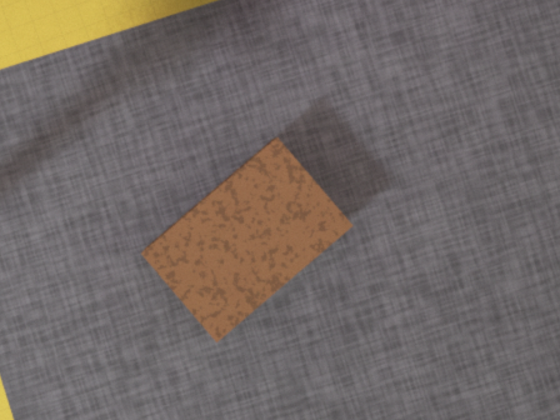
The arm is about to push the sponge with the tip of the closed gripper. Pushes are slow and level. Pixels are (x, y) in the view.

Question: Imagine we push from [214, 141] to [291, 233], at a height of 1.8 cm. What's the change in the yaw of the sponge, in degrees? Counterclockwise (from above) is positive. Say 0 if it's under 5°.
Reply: -41
